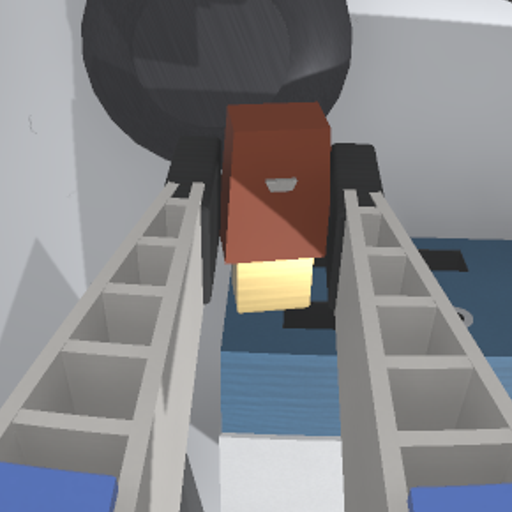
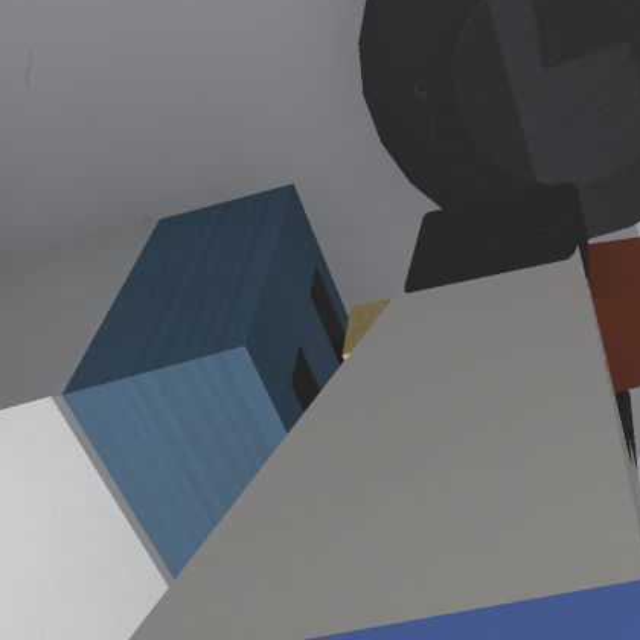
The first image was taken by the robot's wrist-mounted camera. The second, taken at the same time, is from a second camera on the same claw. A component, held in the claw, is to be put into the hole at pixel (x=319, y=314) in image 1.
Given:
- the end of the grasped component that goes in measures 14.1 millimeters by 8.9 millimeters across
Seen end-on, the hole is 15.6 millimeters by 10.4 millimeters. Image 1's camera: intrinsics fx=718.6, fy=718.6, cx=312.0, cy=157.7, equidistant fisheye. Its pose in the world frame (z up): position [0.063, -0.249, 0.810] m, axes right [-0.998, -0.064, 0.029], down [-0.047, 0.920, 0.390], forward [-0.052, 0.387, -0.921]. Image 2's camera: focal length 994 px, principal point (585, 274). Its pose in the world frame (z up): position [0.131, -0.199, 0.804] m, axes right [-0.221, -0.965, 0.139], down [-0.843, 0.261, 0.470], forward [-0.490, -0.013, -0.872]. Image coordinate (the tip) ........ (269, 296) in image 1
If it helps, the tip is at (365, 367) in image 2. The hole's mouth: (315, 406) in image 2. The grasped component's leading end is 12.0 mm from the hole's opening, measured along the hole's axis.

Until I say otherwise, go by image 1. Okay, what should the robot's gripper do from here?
Swing the component's tail end 7° further from the camera, pivoting on its tip. Twist it 11° clockwise, as seen from its tail end. Move the component 10.5 mm to the right and 11.7 mm further from the camera. Then guide it straight in.
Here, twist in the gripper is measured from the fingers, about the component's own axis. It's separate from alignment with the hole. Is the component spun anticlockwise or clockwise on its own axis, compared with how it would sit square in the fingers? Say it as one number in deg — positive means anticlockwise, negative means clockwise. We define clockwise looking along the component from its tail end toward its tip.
+11
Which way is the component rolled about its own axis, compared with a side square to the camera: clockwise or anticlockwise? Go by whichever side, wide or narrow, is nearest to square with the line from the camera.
Anticlockwise
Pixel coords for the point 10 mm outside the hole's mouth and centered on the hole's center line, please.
(322, 276)
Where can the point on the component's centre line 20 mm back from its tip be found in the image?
(273, 213)
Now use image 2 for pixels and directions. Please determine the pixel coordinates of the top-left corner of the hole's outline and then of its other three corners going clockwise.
(299, 345), (336, 426), (330, 468), (291, 385)
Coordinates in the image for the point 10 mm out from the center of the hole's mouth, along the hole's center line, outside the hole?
(380, 389)
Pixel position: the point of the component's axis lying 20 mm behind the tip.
(511, 337)
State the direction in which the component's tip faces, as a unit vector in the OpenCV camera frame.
[-0.97, 0.20, 0.09]
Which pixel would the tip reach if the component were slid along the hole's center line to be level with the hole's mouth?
(277, 391)
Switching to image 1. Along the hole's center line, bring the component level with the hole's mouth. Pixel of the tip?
(268, 343)
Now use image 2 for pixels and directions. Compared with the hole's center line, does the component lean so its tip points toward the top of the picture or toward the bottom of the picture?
Up
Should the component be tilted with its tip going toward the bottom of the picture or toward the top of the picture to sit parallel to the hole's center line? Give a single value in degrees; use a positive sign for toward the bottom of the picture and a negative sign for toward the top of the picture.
+4
